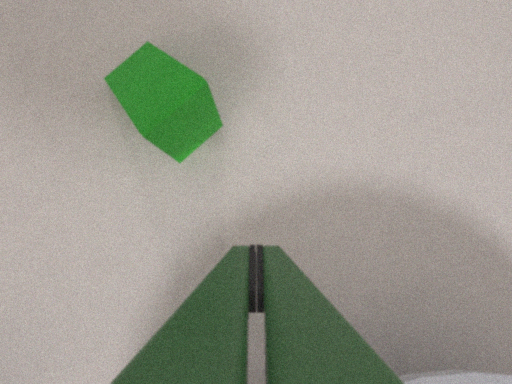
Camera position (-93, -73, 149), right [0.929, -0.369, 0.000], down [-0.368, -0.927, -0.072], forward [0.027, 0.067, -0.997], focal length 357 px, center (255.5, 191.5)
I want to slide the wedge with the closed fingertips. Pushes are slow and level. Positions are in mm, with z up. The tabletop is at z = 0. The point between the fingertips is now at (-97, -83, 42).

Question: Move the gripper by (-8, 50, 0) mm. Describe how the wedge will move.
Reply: It slides along with almost no turn.
